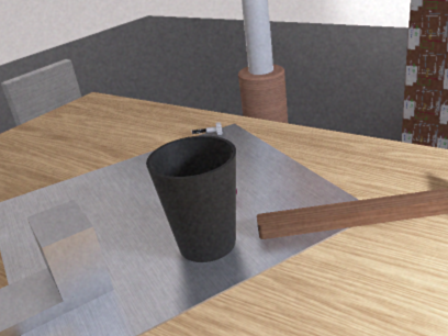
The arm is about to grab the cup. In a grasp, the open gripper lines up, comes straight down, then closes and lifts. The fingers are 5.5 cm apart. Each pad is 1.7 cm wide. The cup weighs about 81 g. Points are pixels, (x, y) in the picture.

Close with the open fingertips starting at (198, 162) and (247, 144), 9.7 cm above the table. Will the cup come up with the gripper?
Yes.
